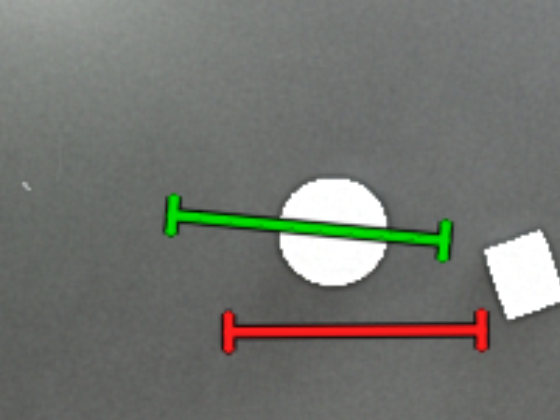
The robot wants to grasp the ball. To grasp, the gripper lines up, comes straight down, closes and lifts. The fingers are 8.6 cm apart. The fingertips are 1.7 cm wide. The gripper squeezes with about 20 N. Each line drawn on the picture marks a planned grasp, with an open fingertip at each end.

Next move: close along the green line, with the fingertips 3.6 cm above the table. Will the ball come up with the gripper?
No.
